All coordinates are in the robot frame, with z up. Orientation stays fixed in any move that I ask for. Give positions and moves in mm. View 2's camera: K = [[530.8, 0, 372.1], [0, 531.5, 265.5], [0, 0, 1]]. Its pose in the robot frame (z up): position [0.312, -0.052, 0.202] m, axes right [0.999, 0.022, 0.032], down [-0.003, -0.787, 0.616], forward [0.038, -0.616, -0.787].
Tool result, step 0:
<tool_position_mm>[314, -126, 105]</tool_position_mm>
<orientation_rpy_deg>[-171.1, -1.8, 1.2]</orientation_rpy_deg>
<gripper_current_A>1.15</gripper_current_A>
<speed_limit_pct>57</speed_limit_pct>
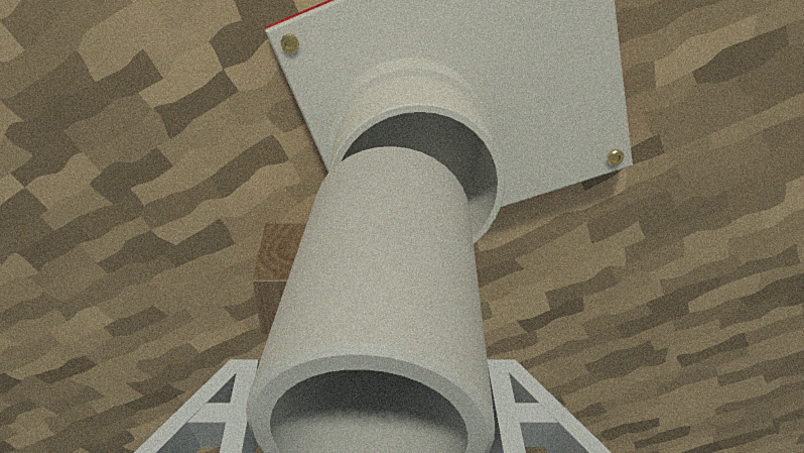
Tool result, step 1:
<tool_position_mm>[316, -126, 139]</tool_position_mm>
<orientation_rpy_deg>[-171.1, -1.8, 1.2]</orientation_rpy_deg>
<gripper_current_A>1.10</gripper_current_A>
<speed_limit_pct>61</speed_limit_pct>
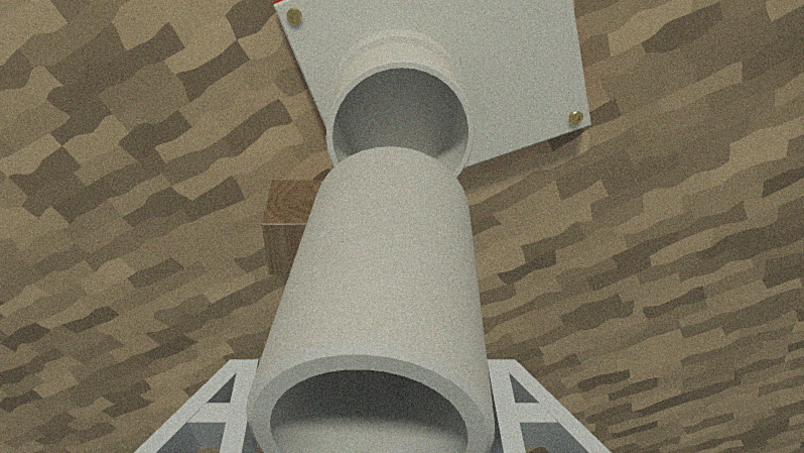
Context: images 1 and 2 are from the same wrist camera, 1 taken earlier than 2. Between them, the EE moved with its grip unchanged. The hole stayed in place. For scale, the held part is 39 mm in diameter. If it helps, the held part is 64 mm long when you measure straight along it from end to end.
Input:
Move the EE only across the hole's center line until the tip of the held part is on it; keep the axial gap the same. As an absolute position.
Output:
[320, -120, 139]
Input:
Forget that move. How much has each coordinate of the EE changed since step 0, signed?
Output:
[2, 0, 34]
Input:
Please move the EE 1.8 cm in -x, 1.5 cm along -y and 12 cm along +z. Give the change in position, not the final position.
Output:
[-18, -15, 120]
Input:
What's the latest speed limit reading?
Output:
61%
